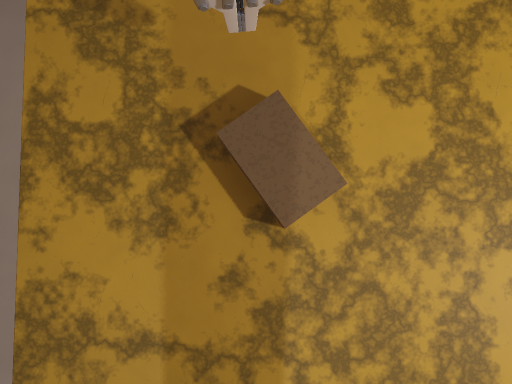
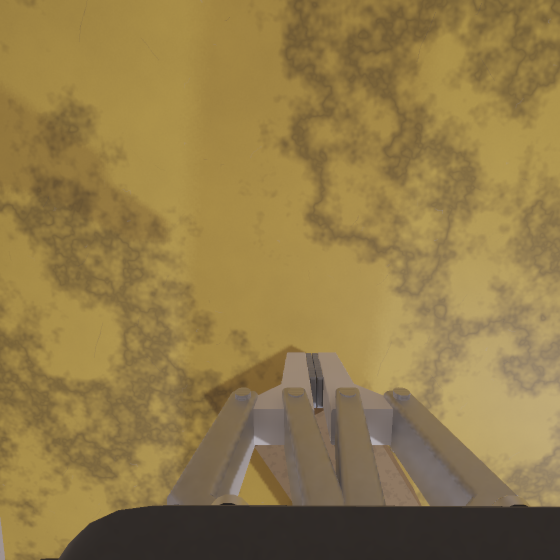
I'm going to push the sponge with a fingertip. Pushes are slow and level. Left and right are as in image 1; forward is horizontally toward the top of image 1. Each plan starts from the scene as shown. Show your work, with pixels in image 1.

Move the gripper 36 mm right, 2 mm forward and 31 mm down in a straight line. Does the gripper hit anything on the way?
Path of the gripper's tip: [241, 24] to [288, 43]
Height above the table: 64 mm to 33 mm
Nothing is in the way.
Answer: No.

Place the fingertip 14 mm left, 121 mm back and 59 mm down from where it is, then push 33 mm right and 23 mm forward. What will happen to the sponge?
Center of mass: [280, 160]
Path: [227, 200] to [265, 172]
The line of the push goes through the center of mass.
That leaves almost no lever to turn it.
Answer: It slides along with almost no turn.
